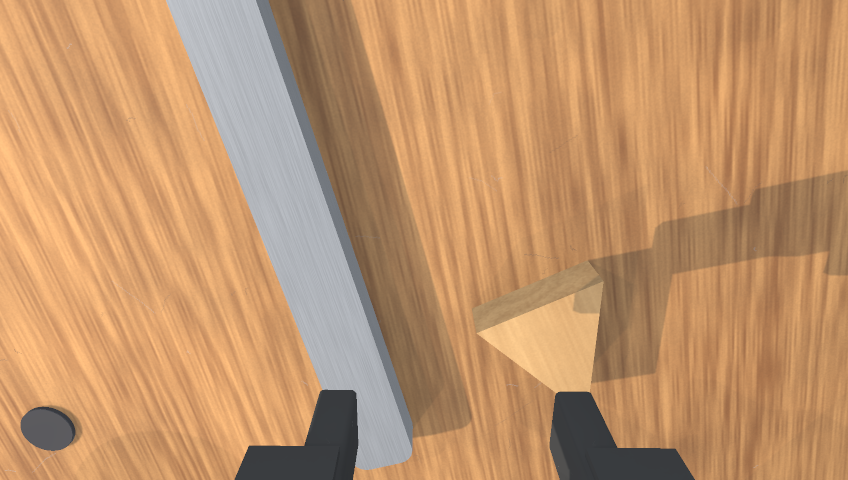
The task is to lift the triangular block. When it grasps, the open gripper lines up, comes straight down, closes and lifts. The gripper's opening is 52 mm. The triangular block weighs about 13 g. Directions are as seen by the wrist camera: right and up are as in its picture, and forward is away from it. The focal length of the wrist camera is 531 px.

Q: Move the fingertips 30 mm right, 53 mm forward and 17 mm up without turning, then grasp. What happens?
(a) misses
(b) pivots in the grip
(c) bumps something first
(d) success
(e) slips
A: d

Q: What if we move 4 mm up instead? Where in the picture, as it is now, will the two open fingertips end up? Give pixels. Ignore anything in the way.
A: (358, 400) and (550, 402)

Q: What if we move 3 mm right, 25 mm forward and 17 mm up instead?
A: (378, 335) and (541, 336)
